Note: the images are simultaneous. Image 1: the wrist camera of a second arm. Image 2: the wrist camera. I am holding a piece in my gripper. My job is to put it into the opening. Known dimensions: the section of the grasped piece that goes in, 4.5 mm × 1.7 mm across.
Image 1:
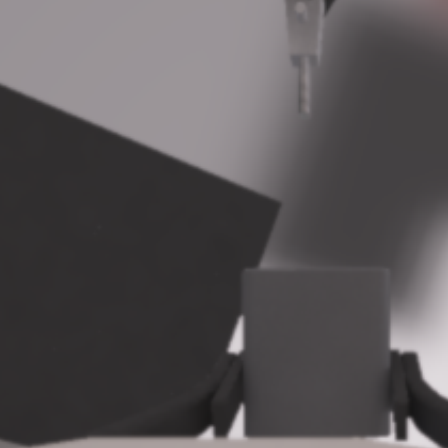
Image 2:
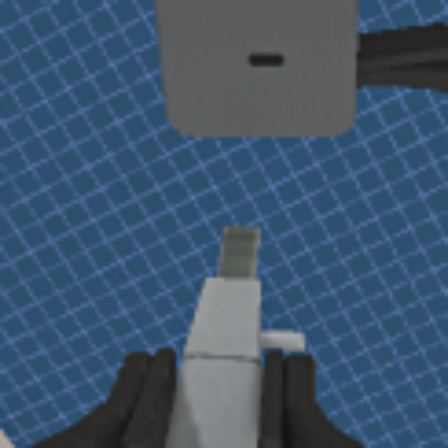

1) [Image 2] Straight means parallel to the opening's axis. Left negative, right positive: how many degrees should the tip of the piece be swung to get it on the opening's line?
-2.2°

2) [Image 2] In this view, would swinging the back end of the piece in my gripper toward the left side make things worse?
Yes

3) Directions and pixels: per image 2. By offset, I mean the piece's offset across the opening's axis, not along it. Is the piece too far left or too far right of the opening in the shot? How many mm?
Left, 1.3 mm

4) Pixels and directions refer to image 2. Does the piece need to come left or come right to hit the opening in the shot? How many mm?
Right, 1.3 mm

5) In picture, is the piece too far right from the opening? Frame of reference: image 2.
No

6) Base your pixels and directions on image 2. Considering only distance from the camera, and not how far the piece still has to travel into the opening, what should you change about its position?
Move it closer to the camera

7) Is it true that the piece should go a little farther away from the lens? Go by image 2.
No
